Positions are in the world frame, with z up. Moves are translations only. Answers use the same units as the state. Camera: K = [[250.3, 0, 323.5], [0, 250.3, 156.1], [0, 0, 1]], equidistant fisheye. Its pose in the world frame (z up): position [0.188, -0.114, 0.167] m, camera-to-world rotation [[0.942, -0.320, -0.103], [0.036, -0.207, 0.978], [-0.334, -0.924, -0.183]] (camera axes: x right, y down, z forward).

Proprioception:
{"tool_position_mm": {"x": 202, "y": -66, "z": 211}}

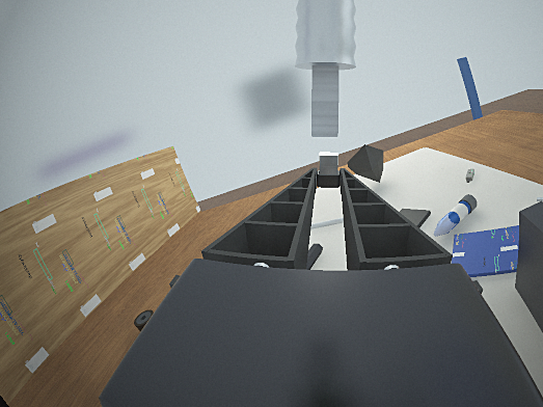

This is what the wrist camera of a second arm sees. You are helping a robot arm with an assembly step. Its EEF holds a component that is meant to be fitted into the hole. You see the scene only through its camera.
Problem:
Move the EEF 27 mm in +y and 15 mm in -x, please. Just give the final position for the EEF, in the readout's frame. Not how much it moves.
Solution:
{"x": 187, "y": -39, "z": 211}
